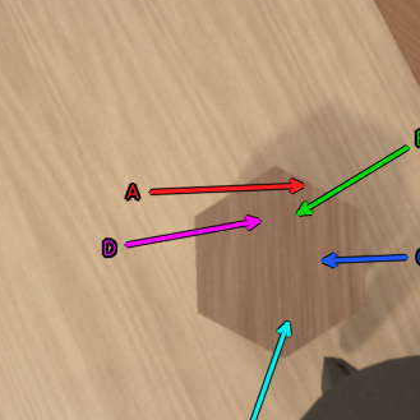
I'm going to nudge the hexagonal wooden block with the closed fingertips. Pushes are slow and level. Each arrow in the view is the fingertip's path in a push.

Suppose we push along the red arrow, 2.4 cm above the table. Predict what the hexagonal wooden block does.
It slides, and turns clockwise by about 25° (seen from above).

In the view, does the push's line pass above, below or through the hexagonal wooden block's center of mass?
Above it

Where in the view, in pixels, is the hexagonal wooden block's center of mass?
(277, 260)

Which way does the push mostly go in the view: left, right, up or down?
right

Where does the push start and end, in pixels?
From (151, 191) to (301, 185)
